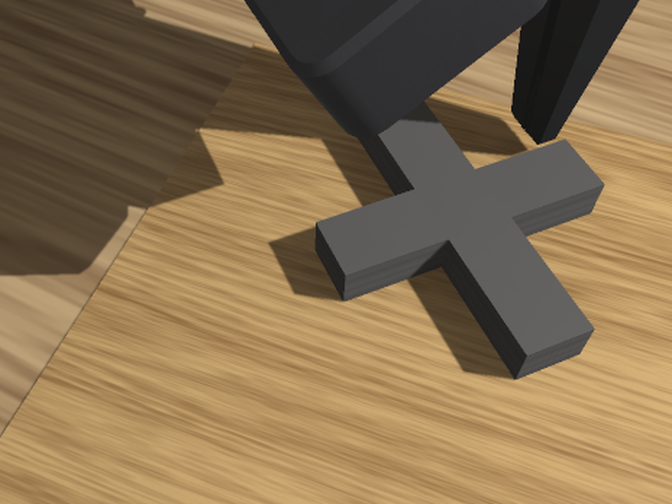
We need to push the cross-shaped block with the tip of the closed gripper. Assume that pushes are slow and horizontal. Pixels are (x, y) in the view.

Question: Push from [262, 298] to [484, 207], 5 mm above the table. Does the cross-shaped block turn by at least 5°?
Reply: No.
